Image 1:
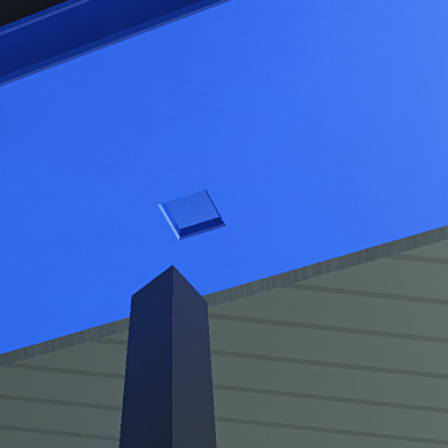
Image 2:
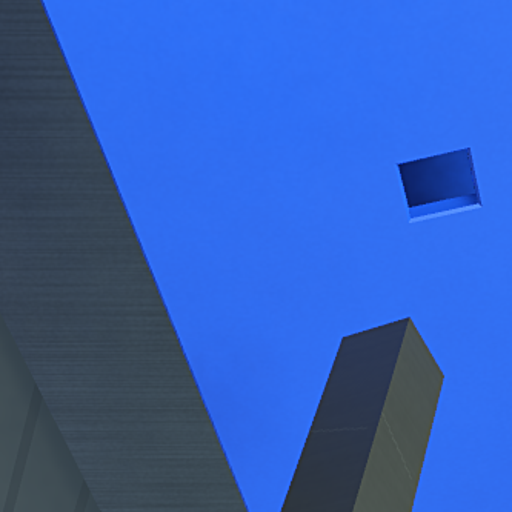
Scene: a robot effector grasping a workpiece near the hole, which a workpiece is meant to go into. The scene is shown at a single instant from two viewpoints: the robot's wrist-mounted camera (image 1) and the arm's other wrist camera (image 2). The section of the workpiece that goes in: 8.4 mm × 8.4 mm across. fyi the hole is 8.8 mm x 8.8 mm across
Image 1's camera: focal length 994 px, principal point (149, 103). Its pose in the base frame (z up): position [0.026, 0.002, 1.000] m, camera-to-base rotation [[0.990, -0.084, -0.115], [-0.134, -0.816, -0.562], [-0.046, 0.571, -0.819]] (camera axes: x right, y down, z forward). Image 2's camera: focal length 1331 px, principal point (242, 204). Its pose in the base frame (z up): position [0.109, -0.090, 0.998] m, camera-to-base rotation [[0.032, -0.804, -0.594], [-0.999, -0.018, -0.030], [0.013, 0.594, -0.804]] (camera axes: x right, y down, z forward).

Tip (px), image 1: (169, 298)
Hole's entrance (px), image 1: (192, 215)
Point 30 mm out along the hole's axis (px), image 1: (190, 339)
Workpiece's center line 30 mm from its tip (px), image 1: (168, 414)
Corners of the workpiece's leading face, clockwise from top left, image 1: (131, 295), (172, 264), (207, 301), (166, 332)
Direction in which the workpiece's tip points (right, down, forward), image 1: [0.02, -0.31, 0.95]
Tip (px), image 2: (393, 356)
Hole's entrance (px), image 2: (438, 186)
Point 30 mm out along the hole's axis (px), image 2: (475, 347)
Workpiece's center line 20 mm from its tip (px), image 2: (356, 481)
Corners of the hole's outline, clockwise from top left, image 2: (397, 166), (467, 150), (478, 205), (410, 220)
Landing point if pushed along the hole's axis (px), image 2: (369, 199)
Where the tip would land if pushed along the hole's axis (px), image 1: (174, 180)
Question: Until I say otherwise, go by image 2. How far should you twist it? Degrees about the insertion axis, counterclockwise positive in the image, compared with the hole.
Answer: -16
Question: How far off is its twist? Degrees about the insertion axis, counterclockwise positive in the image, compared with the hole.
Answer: +16
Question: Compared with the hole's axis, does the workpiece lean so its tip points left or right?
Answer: Right
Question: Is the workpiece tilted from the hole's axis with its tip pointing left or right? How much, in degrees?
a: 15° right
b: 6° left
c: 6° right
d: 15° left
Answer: a
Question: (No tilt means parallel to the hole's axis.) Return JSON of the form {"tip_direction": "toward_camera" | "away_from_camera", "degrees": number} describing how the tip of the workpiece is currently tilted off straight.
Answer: {"tip_direction": "away_from_camera", "degrees": 8}
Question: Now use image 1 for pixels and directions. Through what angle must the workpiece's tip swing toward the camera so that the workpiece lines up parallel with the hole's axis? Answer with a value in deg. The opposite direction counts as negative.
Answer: 17
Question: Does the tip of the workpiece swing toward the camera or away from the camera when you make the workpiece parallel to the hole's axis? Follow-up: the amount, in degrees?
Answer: Toward, 17°
